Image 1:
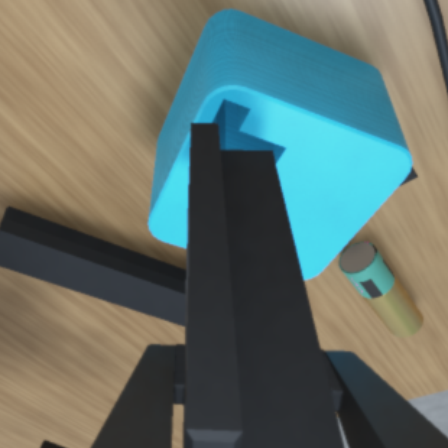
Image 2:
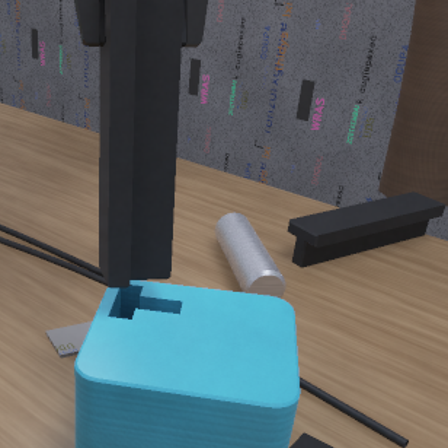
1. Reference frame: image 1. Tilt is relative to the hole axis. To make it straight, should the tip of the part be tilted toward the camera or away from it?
The tip should be tilted 10° toward the camera.
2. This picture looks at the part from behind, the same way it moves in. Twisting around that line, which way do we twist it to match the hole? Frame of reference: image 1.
Clockwise.
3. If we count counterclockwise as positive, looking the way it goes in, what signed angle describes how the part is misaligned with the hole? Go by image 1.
20°
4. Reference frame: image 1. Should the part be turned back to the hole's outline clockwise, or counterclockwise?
clockwise
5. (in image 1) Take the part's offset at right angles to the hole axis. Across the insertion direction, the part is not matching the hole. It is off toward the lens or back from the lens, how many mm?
Toward the lens, 2.8 mm.
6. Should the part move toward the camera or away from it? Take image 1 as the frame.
away
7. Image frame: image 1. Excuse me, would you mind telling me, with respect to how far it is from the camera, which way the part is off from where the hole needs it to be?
Too near the camera
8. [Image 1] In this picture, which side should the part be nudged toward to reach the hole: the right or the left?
It should be nudged toward the right.
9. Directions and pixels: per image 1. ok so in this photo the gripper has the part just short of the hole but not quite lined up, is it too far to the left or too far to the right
too far to the left
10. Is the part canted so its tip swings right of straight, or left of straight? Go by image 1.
Left
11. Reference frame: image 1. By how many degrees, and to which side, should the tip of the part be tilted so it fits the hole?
2° to the right
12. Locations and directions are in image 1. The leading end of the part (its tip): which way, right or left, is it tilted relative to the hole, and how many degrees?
Left, 2°
